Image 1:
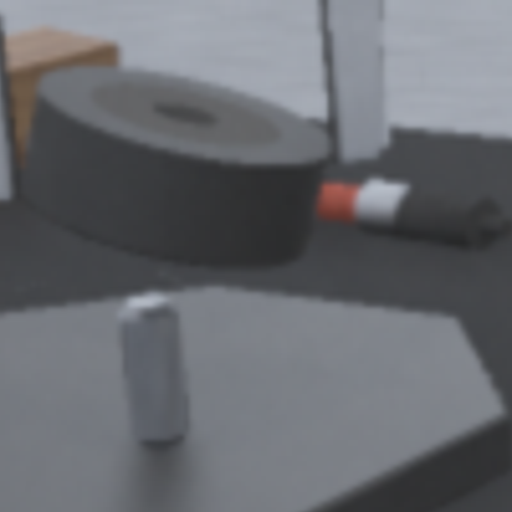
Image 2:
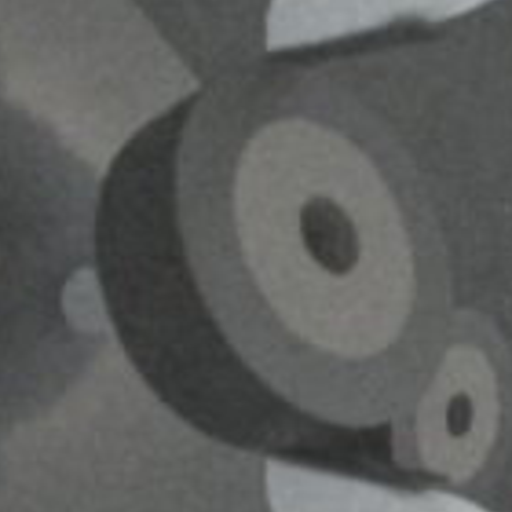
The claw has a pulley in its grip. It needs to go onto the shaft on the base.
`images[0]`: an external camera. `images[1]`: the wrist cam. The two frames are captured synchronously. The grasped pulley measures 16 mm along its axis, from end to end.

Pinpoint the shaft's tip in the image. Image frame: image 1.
[147, 301]

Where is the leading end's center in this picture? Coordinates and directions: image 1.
[163, 219]

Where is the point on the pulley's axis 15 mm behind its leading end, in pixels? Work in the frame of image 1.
[184, 123]

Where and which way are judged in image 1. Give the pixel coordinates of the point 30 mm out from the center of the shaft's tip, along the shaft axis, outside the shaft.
[126, 107]

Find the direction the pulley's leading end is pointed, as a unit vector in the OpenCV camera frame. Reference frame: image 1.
[-0.19, 0.85, 0.49]

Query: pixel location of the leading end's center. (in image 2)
[240, 277]

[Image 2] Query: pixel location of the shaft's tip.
[175, 304]

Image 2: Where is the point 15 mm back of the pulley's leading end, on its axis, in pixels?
[322, 239]

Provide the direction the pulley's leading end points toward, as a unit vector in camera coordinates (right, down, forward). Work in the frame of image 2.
[-0.71, 0.31, 0.64]

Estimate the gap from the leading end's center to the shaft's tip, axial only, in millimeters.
12.6 mm

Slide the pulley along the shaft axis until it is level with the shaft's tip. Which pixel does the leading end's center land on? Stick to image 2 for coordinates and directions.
[178, 276]

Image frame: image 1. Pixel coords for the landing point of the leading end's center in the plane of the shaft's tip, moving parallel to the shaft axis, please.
[171, 299]

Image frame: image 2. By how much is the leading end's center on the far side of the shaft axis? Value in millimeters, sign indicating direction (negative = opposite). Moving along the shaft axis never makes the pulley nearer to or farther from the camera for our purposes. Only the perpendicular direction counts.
+0.4

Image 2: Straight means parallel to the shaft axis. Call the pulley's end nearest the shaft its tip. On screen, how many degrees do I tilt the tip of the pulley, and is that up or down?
18°, up

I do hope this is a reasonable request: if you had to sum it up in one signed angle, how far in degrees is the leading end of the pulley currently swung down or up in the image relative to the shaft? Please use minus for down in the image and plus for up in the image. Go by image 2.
-18°

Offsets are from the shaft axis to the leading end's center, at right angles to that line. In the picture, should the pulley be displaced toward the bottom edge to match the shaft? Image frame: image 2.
Yes

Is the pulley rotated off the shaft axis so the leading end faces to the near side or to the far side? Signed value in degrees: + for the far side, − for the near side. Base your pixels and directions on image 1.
+2

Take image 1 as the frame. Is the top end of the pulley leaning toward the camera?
Yes
